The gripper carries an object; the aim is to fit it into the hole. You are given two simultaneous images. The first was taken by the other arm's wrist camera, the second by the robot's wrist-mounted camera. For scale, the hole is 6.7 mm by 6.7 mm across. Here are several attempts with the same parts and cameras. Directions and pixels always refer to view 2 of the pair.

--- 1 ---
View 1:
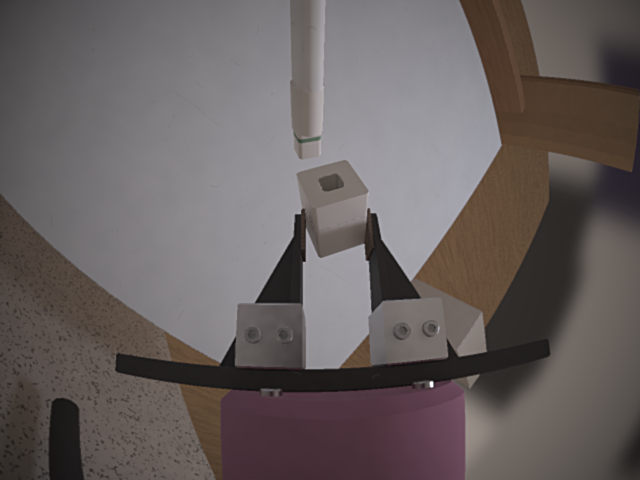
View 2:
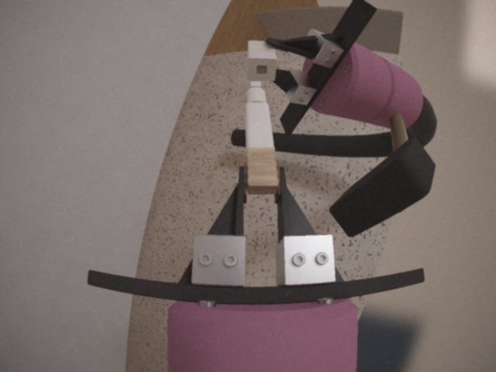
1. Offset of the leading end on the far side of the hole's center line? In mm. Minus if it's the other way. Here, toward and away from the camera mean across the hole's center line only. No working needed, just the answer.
4.7

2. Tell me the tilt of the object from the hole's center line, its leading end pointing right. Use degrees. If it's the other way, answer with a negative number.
-2

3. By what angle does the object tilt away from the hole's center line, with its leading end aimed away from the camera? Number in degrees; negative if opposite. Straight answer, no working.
5
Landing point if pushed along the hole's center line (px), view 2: [254, 76]

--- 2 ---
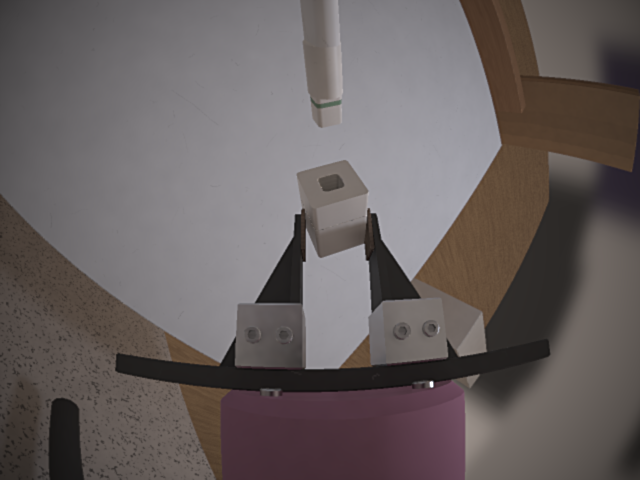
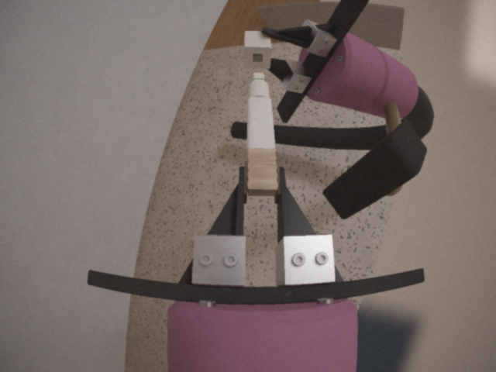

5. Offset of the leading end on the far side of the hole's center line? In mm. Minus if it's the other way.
0.0

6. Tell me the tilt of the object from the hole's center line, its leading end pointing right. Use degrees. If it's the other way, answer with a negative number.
0

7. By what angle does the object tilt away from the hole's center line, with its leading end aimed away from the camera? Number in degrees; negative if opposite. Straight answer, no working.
0
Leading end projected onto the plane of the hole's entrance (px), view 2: [257, 58]
